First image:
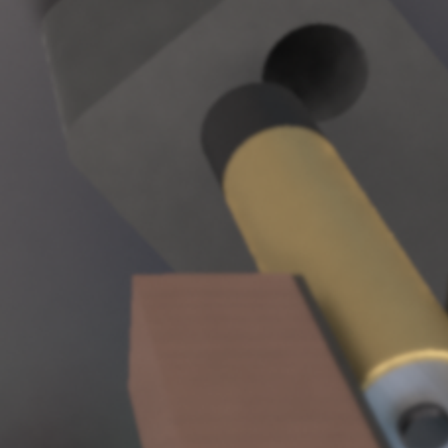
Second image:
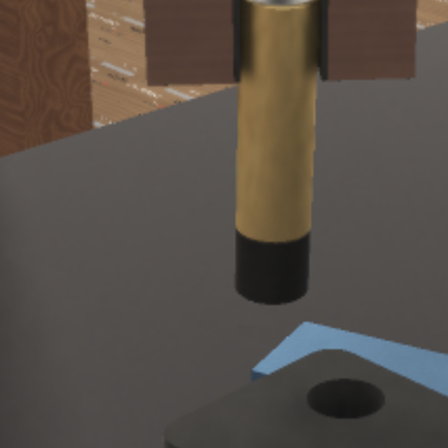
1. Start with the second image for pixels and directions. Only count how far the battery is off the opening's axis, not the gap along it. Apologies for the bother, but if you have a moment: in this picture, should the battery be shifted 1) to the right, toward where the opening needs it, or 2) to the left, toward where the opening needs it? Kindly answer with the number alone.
1
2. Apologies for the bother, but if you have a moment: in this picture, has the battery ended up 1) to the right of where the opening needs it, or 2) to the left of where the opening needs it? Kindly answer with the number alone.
2
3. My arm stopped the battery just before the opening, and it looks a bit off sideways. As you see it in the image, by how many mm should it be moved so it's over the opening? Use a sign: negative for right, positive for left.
-10.8 mm
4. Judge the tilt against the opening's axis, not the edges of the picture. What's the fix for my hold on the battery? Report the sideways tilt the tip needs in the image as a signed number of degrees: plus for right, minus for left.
2°
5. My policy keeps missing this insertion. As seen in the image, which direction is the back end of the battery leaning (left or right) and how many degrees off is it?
Right, 2 degrees
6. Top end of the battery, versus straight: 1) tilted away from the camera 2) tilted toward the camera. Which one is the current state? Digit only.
2
